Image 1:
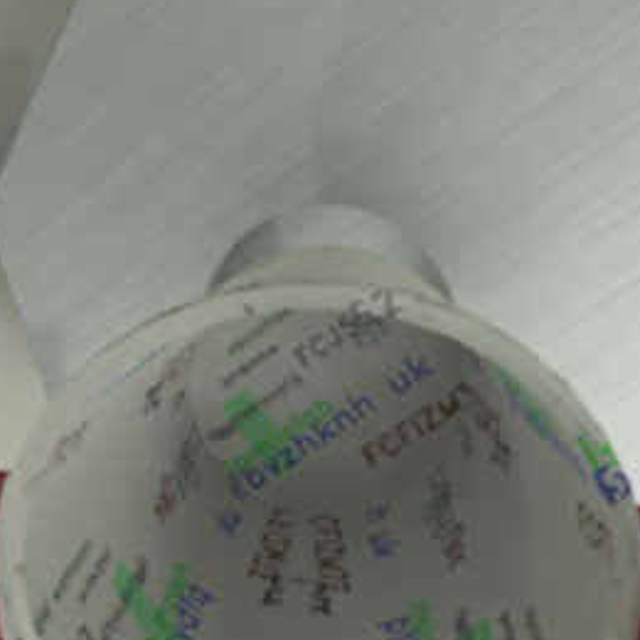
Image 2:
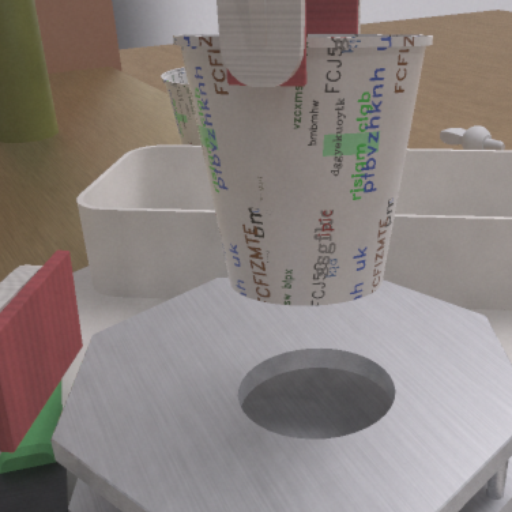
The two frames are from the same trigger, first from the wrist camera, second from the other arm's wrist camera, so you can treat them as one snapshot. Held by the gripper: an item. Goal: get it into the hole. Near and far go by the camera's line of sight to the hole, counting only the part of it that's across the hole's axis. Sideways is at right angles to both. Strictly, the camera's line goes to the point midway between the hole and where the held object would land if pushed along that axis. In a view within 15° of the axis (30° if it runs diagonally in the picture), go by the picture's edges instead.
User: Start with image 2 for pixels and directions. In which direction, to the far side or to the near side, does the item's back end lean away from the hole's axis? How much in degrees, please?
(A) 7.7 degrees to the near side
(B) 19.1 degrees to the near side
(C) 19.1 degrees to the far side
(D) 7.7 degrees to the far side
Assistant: D

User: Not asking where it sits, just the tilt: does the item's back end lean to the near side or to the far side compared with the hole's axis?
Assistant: far side

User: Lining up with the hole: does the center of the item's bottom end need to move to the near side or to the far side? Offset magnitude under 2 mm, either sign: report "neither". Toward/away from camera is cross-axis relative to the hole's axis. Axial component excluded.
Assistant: near side

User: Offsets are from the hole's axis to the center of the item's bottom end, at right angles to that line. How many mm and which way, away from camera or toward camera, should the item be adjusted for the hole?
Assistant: 5.6 mm toward the camera.

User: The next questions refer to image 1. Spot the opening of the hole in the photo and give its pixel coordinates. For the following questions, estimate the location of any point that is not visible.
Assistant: (327, 340)

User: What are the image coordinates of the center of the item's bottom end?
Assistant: (327, 390)

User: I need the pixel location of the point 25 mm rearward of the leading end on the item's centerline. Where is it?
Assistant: (323, 457)

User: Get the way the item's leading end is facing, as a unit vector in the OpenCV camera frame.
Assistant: [0.04, -0.48, 0.88]

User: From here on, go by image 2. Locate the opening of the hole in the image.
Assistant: (316, 389)

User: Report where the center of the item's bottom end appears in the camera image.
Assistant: (306, 279)

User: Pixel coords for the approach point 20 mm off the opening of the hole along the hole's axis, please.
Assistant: (315, 329)

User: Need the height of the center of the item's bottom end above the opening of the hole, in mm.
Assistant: 32.9

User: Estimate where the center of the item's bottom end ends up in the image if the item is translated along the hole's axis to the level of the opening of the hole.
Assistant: (309, 378)

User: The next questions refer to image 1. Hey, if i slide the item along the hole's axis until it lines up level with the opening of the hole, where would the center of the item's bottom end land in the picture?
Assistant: (356, 324)

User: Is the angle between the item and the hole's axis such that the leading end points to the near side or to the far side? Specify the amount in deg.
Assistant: 3.6 degrees to the far side
